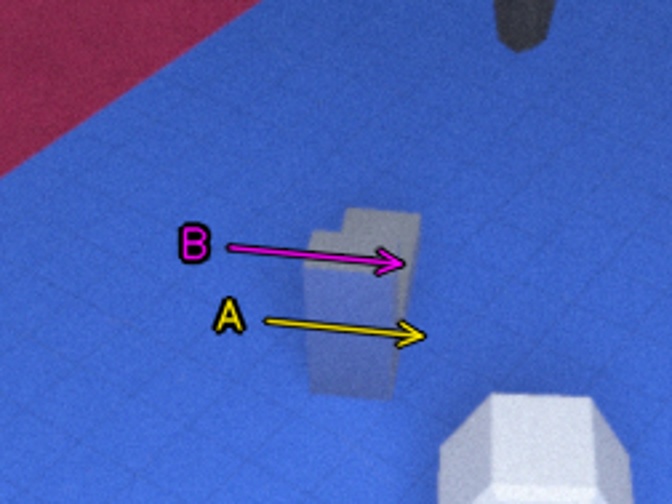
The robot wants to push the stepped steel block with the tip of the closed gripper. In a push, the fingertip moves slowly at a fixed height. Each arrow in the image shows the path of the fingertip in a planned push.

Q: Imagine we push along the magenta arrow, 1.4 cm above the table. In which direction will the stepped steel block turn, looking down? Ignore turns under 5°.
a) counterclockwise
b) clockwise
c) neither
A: b

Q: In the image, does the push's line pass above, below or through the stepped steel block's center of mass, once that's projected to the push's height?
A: Above it

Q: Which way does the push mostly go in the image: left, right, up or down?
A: right
